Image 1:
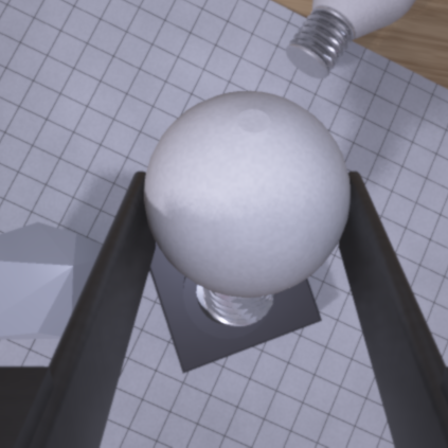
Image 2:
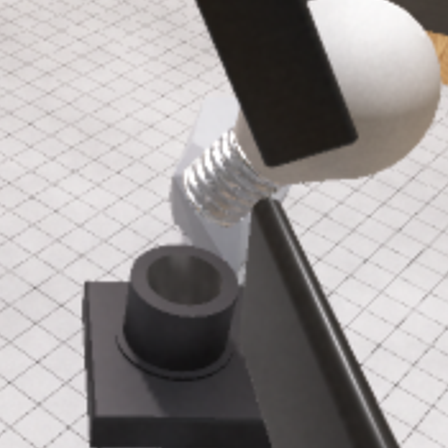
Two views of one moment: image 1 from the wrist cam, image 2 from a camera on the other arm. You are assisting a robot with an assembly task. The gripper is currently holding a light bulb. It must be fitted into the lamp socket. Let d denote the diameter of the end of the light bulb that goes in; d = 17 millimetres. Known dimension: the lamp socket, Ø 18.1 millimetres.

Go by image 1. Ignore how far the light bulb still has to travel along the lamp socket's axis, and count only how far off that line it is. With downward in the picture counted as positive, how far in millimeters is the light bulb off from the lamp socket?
-2.3 mm

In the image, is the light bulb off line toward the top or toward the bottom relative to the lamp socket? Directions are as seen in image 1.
Toward the top

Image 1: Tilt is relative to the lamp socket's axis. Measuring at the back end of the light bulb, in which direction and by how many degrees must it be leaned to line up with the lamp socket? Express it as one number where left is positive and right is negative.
-2°

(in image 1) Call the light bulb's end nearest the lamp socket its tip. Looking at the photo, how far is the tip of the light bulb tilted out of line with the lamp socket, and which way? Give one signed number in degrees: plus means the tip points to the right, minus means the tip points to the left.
2°

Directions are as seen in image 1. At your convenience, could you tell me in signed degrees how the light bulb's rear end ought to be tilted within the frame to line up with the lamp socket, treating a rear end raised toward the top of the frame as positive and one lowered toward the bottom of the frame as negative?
-34°

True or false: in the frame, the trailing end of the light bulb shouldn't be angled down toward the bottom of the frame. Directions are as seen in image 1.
False

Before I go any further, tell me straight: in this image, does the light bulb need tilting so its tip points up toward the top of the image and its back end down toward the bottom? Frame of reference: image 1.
Yes
